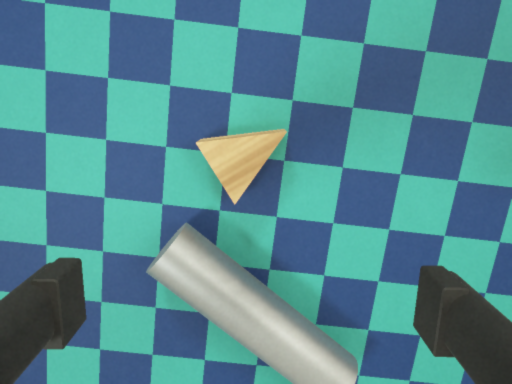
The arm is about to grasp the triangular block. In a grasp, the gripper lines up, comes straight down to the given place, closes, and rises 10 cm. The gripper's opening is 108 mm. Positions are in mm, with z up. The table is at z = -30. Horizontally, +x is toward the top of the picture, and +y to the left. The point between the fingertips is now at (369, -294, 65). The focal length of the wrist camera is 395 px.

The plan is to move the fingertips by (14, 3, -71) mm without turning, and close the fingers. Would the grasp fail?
Yes.

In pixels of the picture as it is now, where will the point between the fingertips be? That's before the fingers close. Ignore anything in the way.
(245, 197)

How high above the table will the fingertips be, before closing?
24 mm
